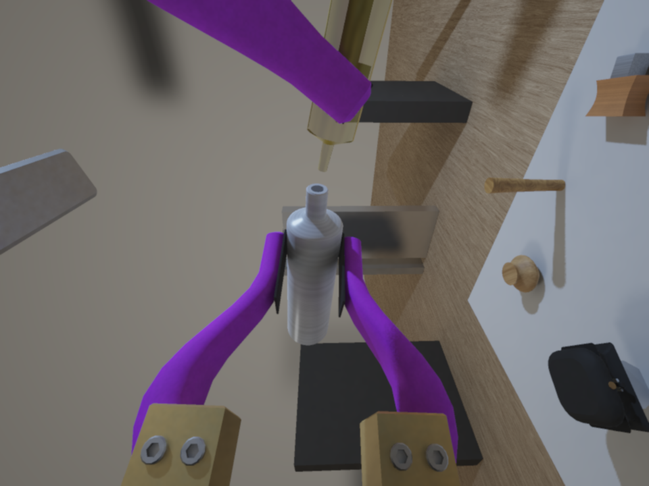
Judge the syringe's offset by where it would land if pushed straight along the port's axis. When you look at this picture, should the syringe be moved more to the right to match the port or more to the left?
left
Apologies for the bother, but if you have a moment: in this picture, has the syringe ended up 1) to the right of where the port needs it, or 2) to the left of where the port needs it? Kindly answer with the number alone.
1
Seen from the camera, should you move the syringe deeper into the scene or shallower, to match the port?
Shallower
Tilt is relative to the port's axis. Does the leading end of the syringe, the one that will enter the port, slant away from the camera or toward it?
toward
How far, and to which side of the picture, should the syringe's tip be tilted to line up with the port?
8° to the right
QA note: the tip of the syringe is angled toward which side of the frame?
Left
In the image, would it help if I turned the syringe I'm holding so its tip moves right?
Yes
